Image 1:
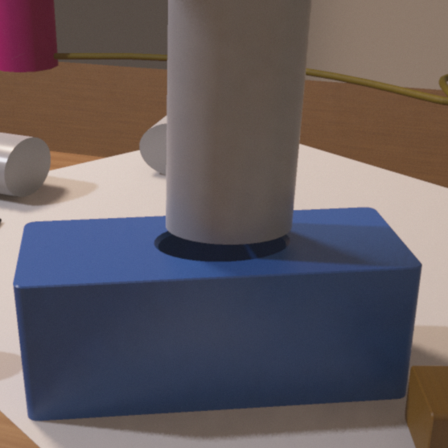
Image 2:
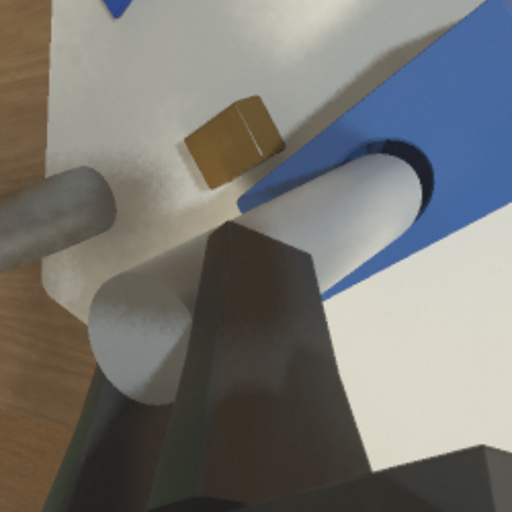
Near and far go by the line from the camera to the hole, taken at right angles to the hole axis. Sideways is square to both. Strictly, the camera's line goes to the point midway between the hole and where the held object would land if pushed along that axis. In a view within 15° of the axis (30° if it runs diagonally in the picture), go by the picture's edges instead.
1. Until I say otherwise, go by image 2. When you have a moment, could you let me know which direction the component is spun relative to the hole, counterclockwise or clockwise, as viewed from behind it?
Counterclockwise

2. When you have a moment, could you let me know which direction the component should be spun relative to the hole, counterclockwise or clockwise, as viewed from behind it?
Clockwise

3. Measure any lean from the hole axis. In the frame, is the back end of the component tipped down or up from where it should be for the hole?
up

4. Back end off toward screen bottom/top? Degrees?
Toward screen top, 2°

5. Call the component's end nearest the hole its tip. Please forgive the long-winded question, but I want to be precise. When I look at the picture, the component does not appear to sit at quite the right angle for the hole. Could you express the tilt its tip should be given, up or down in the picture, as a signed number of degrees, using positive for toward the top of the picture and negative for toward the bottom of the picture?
+2°

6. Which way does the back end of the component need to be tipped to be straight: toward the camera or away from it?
The back end needs to be tipped toward the camera.

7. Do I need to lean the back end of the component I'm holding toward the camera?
Yes.

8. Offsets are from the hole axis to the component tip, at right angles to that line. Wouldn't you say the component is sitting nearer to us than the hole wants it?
No

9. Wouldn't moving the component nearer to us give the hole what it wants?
Yes

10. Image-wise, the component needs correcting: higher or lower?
Higher

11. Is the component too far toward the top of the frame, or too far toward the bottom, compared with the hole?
Too far toward the bottom

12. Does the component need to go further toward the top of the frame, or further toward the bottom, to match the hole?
Further toward the top
